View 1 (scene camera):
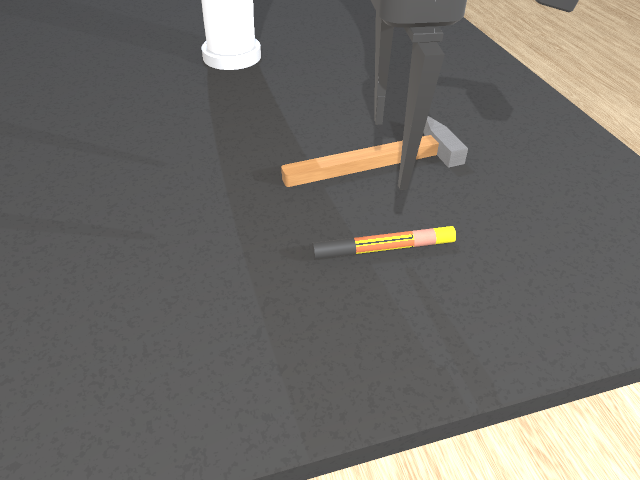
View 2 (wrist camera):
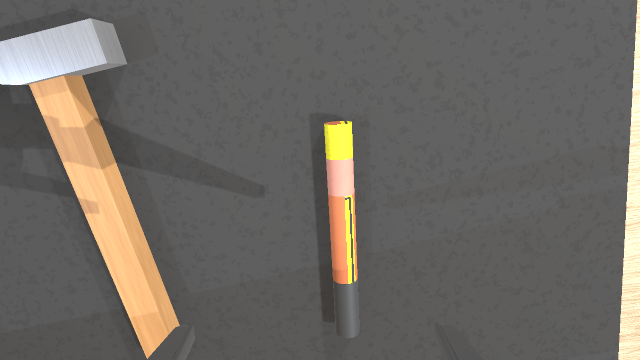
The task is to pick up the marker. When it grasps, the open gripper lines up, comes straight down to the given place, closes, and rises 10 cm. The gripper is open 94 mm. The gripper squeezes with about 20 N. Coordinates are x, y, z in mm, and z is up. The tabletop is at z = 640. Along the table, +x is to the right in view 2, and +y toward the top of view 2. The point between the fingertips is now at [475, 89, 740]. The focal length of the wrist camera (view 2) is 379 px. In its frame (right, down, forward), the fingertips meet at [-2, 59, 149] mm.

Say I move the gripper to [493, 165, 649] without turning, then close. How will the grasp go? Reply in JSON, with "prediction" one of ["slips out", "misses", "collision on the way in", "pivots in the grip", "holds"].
{"prediction": "misses"}

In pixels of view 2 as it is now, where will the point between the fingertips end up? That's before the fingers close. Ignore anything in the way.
[345, 112]

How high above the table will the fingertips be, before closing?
9 mm

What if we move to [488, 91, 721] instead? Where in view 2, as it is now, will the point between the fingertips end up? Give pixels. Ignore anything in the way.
[343, 296]

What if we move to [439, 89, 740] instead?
[222, 331]

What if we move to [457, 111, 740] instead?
[265, 279]

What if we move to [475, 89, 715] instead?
[314, 294]
